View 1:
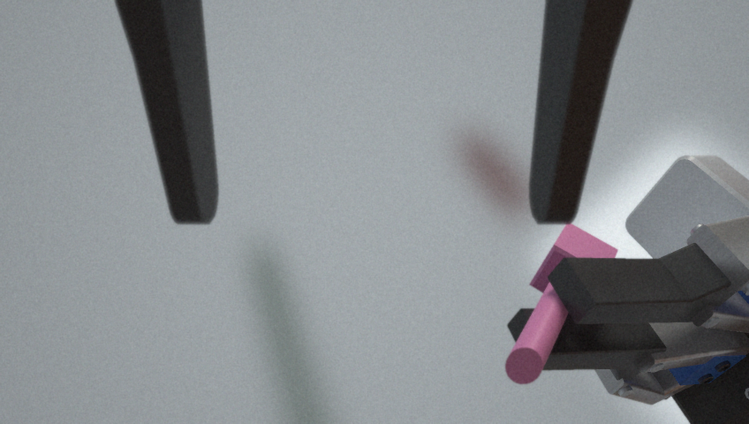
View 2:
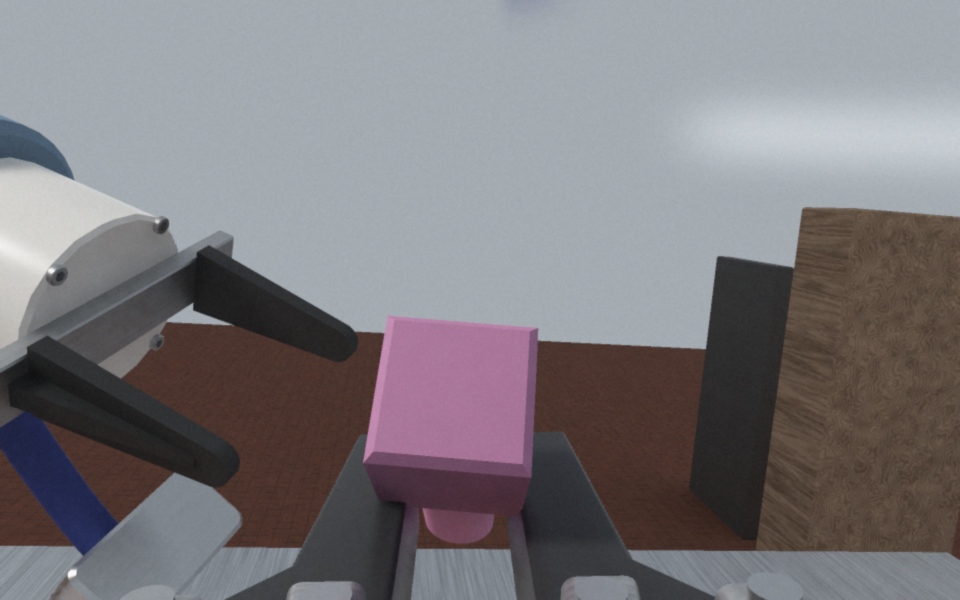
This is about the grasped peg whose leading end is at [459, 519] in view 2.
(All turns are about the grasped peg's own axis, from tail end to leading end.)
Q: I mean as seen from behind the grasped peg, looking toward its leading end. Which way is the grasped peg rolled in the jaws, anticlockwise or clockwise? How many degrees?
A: 6° clockwise

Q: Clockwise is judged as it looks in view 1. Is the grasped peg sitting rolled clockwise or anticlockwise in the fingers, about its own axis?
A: Anticlockwise

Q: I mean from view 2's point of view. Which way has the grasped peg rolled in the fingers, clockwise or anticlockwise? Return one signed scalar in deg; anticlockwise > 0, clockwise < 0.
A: -6

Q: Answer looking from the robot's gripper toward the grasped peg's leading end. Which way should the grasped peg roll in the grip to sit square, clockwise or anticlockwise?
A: Anticlockwise

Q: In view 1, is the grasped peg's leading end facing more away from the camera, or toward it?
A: Toward
